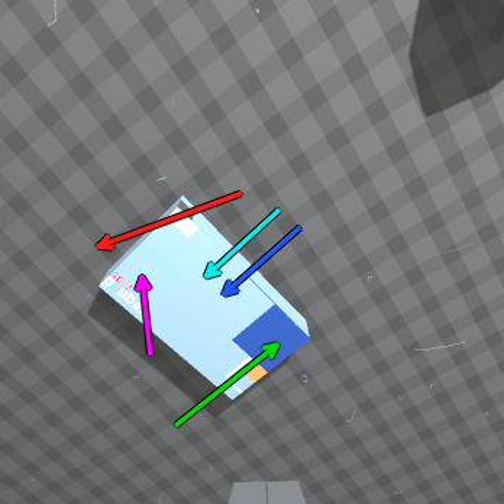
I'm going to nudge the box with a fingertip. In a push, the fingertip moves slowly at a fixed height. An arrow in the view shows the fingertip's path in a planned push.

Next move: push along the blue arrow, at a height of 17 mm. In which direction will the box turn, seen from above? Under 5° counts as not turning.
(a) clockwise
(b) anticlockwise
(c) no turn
c
